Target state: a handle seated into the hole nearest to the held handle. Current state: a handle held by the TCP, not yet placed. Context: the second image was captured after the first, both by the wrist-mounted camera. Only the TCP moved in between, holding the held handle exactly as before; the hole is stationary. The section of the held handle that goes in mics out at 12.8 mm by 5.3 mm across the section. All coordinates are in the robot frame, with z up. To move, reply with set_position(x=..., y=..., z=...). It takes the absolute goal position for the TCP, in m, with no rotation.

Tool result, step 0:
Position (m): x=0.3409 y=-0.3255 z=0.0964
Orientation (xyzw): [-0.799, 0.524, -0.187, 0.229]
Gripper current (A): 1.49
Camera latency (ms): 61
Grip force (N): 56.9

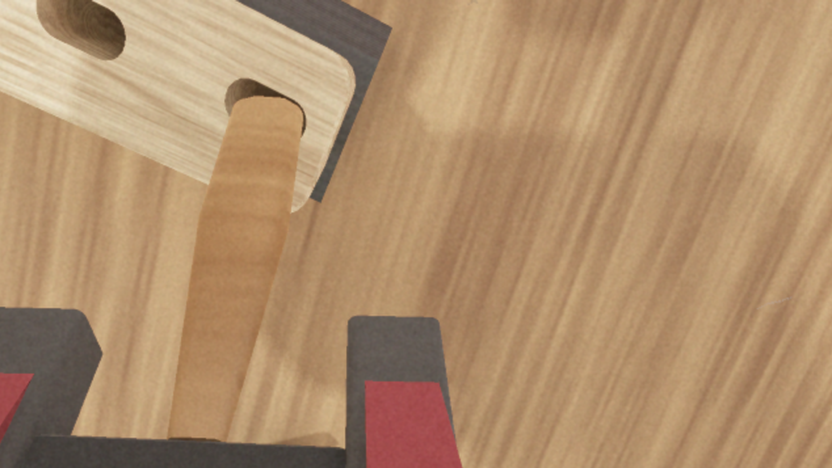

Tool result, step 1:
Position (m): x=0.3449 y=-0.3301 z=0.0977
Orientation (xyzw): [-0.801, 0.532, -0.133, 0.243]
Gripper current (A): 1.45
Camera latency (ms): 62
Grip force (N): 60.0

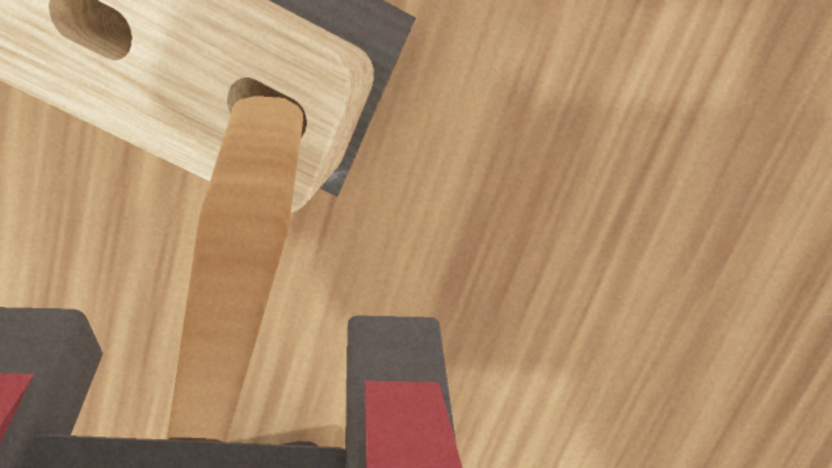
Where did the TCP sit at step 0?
x=0.3409 y=-0.3255 z=0.0964
